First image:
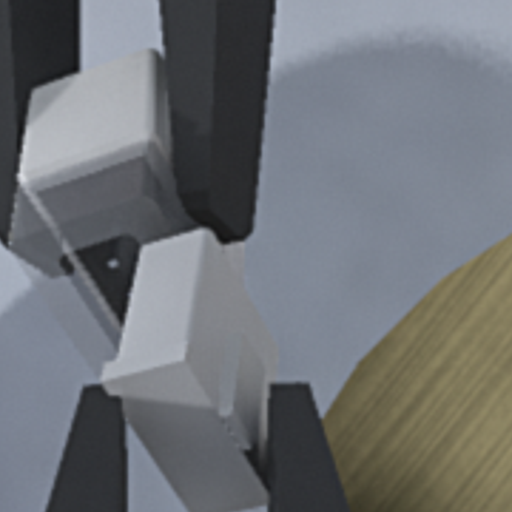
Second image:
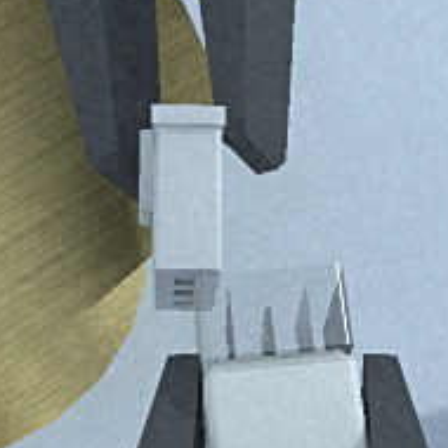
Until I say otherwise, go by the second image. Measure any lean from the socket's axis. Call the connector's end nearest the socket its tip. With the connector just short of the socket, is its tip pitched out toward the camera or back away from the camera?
Back away from the camera
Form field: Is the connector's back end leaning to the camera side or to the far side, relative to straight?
The back end leans 3.3° to the camera side.
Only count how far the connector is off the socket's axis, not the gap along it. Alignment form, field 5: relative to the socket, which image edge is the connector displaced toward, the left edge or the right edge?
Left edge
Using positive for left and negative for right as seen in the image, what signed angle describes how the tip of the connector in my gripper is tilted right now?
5.7°
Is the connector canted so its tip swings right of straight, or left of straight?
Left
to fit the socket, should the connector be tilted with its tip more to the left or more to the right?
right
